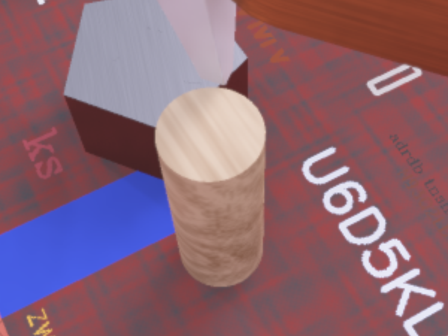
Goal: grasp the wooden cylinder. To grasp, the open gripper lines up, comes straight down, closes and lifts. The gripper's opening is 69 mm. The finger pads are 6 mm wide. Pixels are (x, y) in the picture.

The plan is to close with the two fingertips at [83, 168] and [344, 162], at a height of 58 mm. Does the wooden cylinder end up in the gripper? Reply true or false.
true
